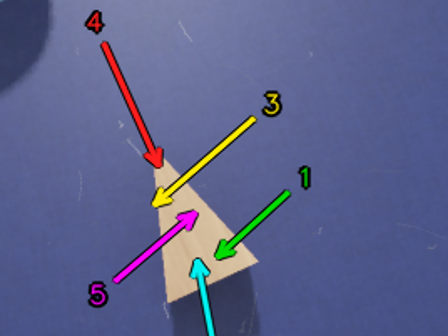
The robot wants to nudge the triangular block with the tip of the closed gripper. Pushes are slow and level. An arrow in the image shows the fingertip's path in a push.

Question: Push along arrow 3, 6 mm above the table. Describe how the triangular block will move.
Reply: It slides, and turns counterclockwise by about 45° (seen from above).
